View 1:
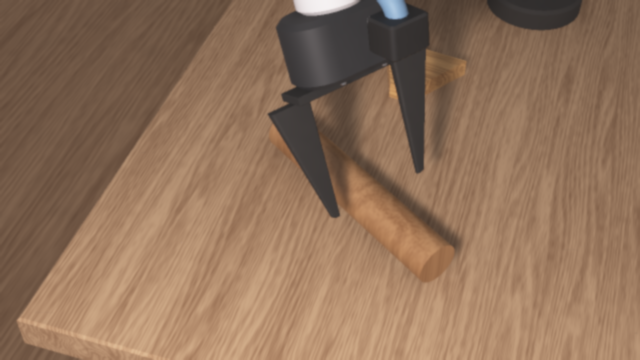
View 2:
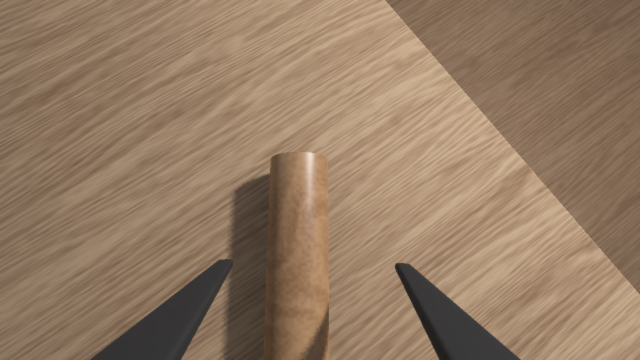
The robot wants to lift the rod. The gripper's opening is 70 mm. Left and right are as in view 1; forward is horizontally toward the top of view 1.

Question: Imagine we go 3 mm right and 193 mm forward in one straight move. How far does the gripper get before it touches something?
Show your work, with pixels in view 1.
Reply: Path of the gripper's tip: [378, 193] to [372, 31]
Height above the table: 47 mm to 48 mm
Nothing is in the way.
Answer: All the way
